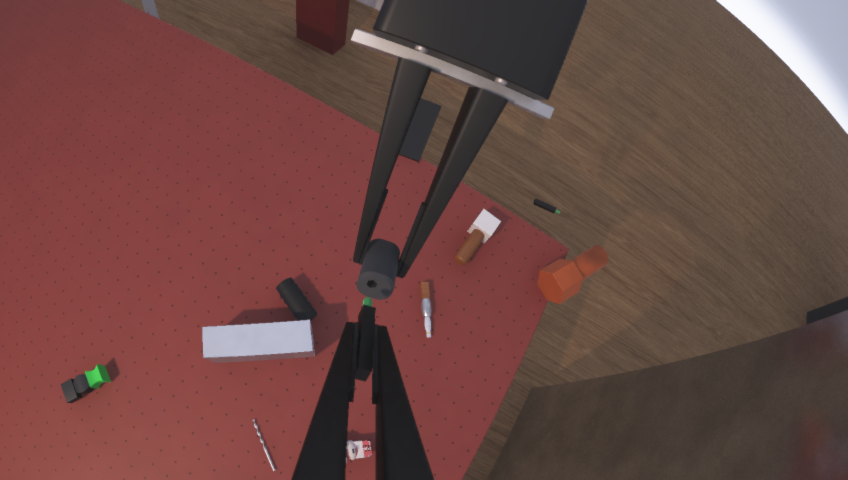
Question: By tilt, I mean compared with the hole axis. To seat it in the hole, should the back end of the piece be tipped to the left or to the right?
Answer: left

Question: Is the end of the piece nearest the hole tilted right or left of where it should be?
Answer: left

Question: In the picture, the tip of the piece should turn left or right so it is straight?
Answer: right
